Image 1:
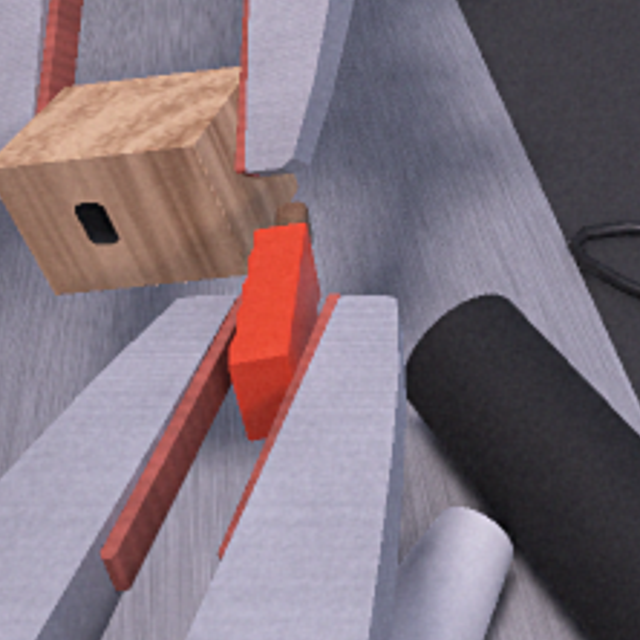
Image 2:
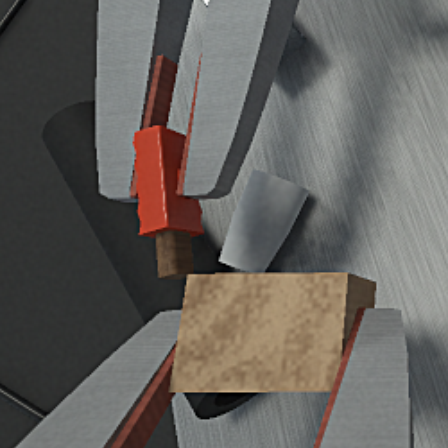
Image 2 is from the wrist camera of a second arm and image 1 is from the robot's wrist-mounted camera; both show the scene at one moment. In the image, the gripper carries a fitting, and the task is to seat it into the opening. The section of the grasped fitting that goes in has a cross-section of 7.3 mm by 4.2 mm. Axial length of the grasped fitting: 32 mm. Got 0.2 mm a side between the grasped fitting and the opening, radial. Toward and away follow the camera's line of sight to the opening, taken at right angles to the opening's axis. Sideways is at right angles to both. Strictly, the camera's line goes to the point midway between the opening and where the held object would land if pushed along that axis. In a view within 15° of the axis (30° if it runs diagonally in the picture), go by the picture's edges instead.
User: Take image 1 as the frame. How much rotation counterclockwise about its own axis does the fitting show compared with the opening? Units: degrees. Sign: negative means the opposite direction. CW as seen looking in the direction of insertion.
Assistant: -7

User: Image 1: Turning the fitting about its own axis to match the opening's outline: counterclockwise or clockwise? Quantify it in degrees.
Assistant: Counterclockwise, 7°

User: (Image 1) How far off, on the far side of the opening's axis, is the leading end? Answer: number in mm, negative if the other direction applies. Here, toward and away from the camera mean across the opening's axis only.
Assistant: -17.5

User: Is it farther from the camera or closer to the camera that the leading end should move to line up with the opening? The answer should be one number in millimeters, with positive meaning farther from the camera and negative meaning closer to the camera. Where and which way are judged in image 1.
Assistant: 17.5
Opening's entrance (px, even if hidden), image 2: (306, 277)
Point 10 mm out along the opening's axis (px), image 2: (311, 229)
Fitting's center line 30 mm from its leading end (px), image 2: (165, 144)
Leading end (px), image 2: (176, 276)

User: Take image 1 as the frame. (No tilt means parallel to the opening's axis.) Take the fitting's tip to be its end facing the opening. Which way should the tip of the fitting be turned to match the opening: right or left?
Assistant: Right

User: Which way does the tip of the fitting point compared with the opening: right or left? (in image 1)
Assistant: Left
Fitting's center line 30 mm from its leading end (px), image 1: (269, 384)
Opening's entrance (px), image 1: (97, 224)
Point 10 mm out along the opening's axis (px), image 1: (57, 274)
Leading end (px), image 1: (295, 222)
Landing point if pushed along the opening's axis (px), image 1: (296, 219)
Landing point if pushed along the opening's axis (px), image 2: (176, 280)

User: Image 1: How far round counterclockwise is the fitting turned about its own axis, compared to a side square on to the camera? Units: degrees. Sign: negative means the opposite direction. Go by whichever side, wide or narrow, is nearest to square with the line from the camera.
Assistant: 16

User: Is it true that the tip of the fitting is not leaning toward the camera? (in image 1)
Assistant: Yes

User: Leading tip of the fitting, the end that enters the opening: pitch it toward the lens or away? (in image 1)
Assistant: Toward the lens

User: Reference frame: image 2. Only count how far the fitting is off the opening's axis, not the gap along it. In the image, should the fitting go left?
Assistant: No
